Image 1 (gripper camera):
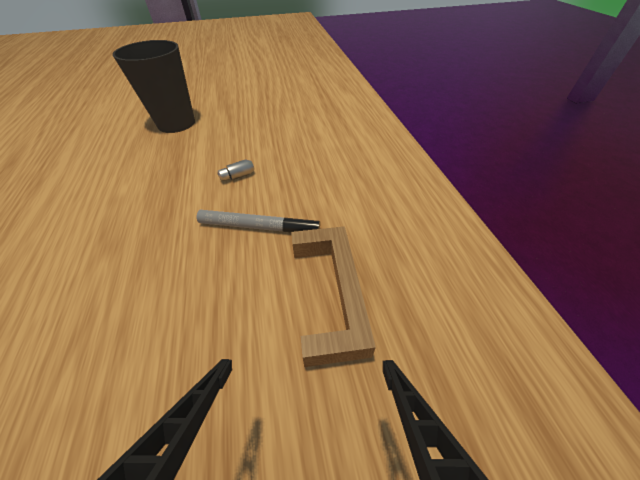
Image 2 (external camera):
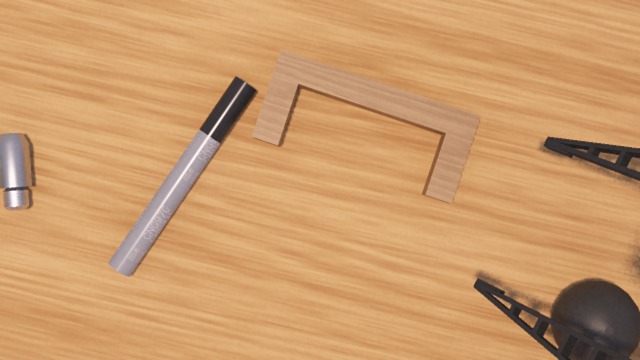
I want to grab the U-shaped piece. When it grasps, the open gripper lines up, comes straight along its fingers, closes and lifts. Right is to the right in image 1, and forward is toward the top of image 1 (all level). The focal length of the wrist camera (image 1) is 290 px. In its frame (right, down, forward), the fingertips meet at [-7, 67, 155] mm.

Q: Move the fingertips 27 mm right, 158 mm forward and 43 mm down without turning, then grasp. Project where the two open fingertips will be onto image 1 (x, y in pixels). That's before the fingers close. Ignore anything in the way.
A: [300, 214] and [381, 214]

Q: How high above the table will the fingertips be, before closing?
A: 41 mm

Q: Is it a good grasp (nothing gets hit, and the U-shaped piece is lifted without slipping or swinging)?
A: No

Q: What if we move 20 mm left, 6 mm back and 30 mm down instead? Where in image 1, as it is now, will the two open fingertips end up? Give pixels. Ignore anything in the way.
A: [209, 391] and [342, 392]

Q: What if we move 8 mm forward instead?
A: [235, 349] and [380, 350]

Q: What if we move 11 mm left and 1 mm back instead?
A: [211, 366] and [361, 367]
